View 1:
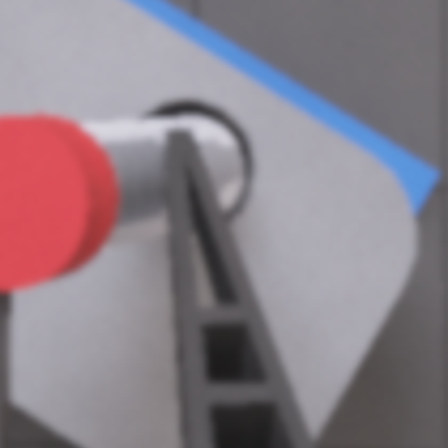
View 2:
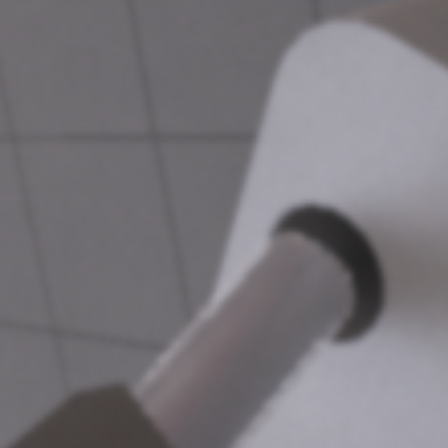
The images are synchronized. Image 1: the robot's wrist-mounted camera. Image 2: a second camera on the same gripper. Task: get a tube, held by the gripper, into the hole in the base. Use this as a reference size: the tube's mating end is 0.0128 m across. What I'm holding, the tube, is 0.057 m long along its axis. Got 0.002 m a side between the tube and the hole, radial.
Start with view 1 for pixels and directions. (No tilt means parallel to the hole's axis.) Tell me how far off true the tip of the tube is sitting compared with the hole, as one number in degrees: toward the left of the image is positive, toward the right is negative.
-21°
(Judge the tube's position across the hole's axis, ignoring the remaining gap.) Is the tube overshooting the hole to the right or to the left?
right
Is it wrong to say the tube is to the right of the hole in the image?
No
